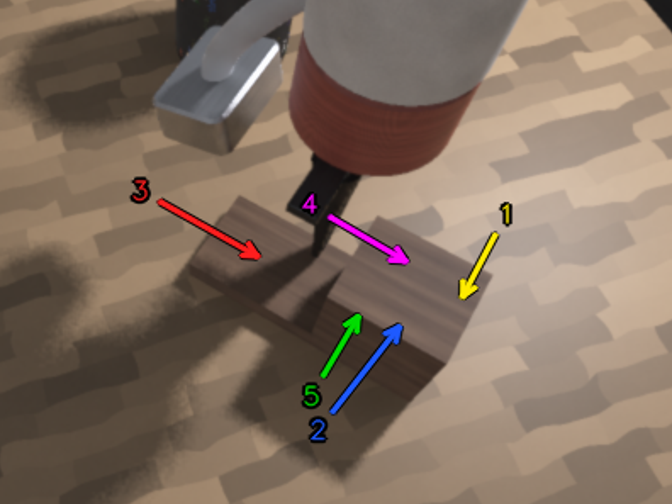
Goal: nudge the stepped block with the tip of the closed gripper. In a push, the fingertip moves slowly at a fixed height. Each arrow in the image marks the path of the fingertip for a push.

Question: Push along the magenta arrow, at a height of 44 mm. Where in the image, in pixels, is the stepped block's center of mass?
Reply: [365, 300]

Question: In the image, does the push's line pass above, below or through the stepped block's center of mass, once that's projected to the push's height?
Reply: Above it

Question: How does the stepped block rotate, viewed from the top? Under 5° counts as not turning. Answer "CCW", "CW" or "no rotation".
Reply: CW
